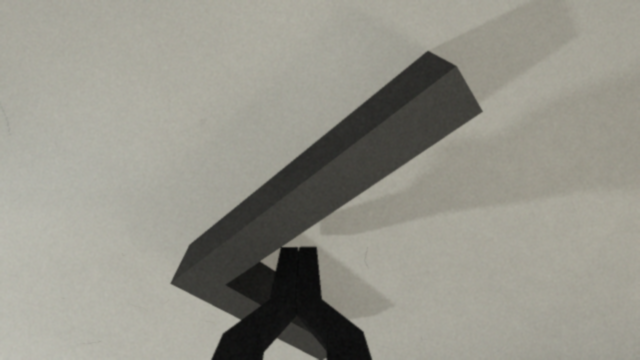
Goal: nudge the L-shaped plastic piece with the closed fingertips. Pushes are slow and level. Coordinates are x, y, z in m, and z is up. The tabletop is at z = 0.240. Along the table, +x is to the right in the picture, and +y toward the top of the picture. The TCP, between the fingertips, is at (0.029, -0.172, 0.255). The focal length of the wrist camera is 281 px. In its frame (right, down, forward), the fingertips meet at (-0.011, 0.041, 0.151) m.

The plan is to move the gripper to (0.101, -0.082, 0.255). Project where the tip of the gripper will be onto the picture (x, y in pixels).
(489, 87)

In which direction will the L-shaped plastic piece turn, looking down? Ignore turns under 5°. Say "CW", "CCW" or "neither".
neither

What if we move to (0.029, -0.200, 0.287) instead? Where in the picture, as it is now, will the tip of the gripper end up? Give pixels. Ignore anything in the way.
(298, 344)

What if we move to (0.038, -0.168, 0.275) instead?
(315, 284)

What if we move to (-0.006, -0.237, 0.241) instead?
(254, 303)
